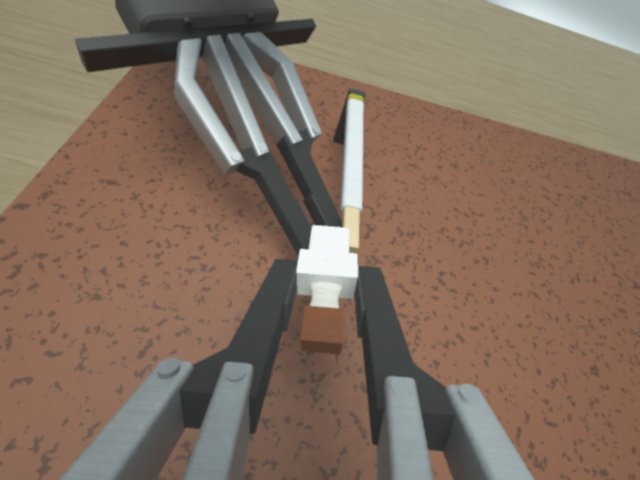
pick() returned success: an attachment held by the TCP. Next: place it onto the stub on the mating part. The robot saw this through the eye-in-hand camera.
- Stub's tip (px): [349, 249]
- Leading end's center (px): [329, 237]
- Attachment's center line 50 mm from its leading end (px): [321, 339]
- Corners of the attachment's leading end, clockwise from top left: [312, 225], [349, 228], [346, 248], [311, 245]
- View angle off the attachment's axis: 47.0°
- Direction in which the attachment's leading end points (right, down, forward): [0.07, -0.72, 0.69]
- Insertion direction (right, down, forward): [0.08, -0.82, 0.56]
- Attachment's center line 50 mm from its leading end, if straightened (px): [320, 347]
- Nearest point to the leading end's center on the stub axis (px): [349, 252]
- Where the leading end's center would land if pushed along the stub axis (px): [330, 233]

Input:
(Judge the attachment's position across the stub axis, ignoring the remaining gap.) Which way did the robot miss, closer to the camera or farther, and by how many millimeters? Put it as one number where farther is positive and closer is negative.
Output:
-13 mm

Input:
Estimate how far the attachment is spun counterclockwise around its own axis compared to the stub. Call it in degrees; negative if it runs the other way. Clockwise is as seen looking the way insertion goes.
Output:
+11.3

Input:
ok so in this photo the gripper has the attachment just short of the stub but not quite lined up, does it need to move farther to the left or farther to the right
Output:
farther to the right

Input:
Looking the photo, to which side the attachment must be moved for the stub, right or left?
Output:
Right

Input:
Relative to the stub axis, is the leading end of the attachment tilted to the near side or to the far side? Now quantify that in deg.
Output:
Far side, 9.8°

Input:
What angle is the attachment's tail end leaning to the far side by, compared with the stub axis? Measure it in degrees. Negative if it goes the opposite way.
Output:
-9.8
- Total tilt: 9.8°
